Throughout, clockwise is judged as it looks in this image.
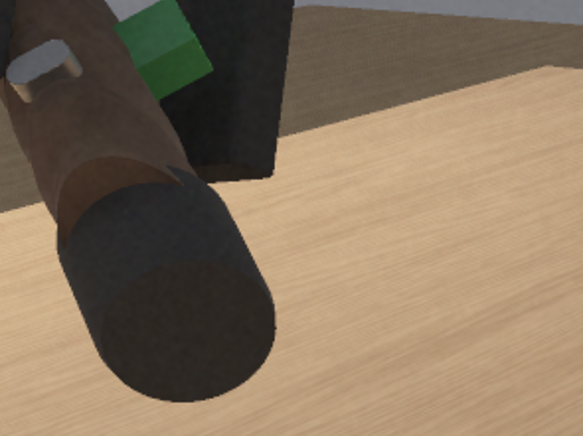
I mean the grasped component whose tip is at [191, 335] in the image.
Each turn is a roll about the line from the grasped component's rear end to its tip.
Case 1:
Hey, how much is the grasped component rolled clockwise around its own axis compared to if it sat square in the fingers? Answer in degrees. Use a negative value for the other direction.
27
